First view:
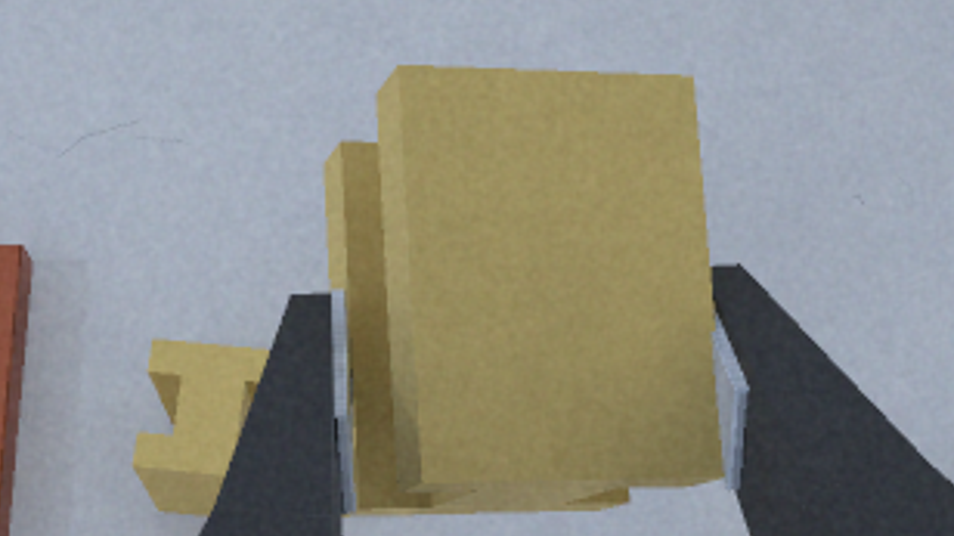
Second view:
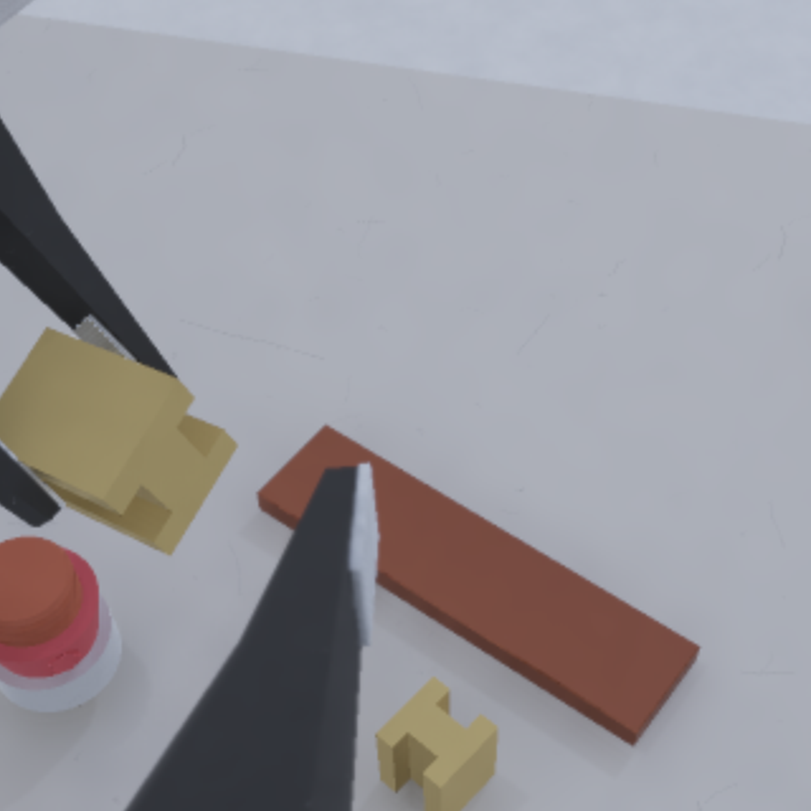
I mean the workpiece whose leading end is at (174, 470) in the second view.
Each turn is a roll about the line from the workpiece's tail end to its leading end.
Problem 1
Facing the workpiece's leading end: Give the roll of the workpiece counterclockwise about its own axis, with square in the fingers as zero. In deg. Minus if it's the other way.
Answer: 16
